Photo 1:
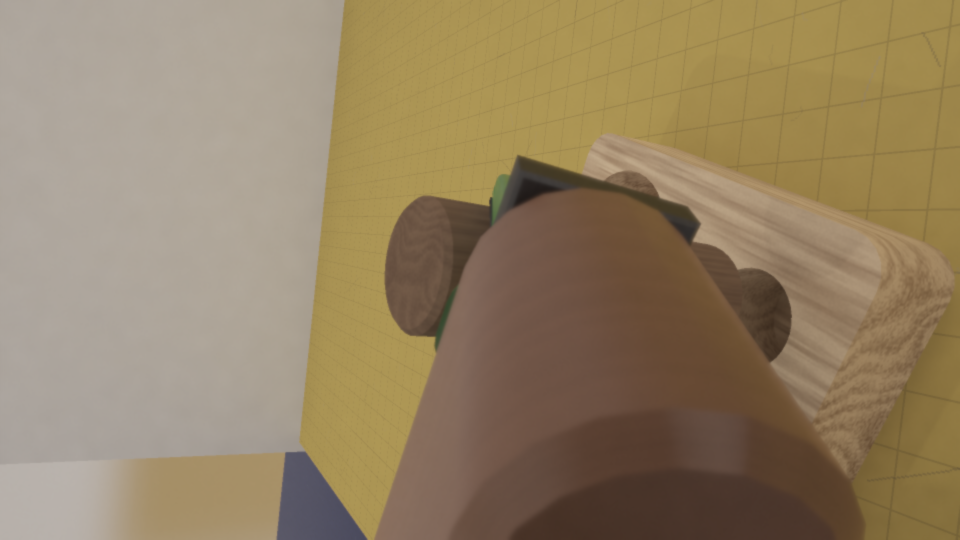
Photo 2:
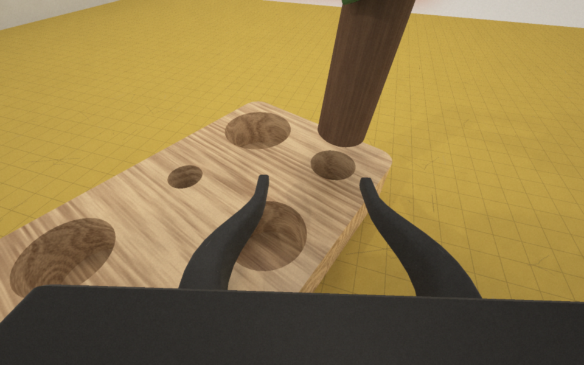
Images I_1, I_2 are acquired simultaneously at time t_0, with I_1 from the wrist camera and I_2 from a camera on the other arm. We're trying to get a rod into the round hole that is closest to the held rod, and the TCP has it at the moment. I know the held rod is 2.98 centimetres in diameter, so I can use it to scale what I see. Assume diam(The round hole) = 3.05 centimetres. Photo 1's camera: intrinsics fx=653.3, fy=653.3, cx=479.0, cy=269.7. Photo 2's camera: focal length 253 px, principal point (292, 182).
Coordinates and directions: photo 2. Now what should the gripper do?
Swing the rod's rear end 4.6° left, pivoting on its leading end. Move the rod 1 mm left and 5 mm towards the camera. Then guide it straight in.
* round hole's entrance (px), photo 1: (746, 318)
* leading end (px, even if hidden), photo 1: (699, 296)
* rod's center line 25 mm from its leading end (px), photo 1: (636, 289)
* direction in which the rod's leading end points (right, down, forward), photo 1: [0.84, 0.09, 0.53]
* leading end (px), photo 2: (340, 133)
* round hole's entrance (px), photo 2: (332, 164)
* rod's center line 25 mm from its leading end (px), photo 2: (350, 96)
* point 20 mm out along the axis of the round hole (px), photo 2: (337, 140)
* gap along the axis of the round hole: 21 mm
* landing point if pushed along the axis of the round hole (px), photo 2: (335, 159)
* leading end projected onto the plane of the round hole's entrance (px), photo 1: (751, 301)
